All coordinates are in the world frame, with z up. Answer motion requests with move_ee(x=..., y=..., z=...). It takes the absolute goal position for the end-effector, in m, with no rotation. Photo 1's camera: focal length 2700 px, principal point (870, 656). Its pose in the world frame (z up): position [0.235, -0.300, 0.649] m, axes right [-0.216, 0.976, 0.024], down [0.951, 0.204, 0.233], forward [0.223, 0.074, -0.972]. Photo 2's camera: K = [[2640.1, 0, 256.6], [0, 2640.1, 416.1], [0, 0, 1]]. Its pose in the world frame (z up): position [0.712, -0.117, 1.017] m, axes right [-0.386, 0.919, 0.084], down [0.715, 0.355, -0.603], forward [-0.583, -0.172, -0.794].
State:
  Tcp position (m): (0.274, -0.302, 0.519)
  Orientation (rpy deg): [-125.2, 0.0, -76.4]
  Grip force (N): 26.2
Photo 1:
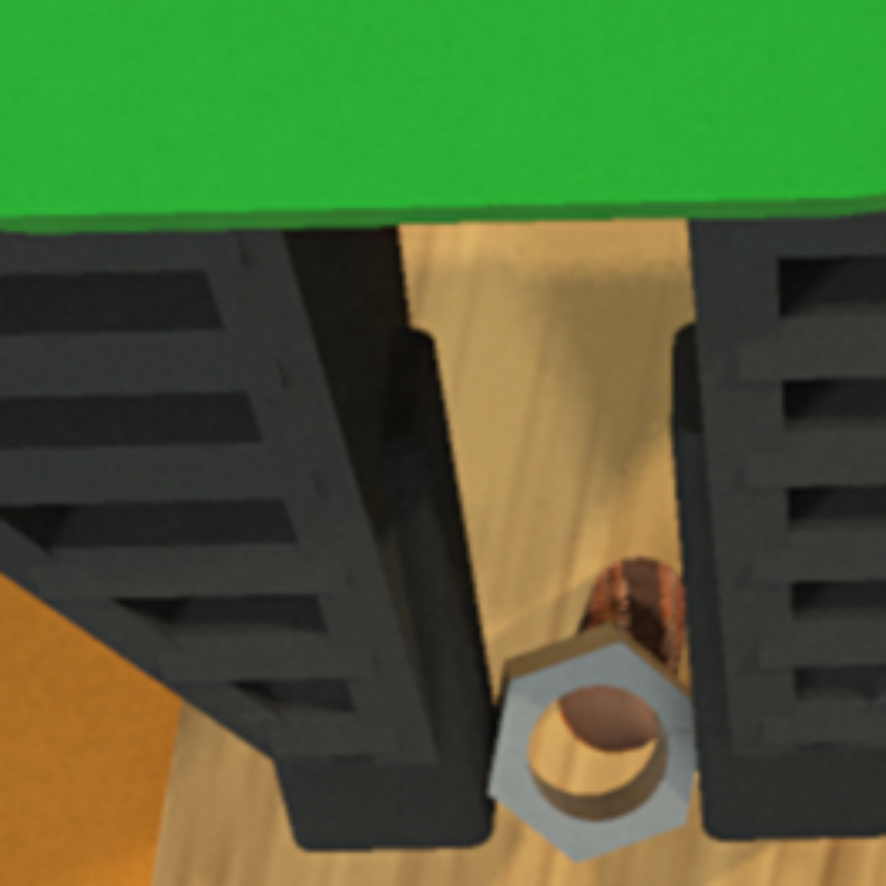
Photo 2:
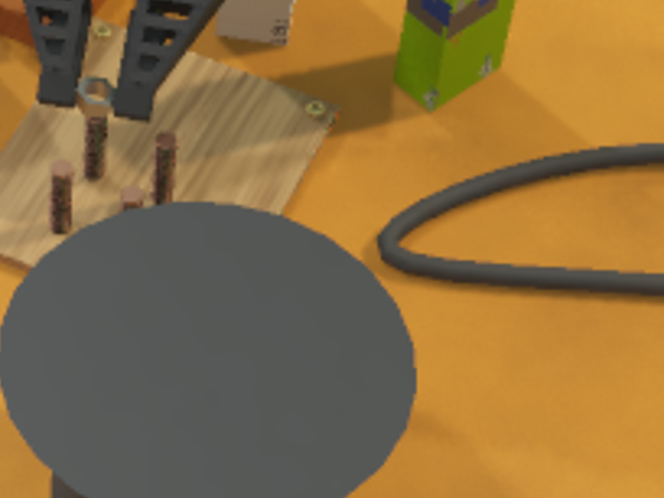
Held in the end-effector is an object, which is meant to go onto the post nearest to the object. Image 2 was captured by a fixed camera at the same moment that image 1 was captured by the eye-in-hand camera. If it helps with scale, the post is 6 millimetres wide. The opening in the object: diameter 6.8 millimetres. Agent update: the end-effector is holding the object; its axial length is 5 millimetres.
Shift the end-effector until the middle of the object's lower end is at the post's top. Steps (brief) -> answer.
Now at (0.274, -0.302, 0.519)
Move by (-0.001, 0.001, -0.004)
x: 0.274 - 0.001 = 0.273
y: -0.302 + 0.001 = -0.301
z: 0.519 - 0.004 = 0.515
Answer: move_ee(x=0.273, y=-0.301, z=0.515)
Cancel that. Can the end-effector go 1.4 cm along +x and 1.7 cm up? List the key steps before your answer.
Now at (0.274, -0.302, 0.519)
Move by (0.014, 0.000, 0.017)
x: 0.274 + 0.014 = 0.288
y: -0.302 + 0.000 = -0.302
z: 0.519 + 0.017 = 0.536
Answer: move_ee(x=0.288, y=-0.302, z=0.536)
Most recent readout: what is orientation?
[-125.2, 0.0, -76.4]
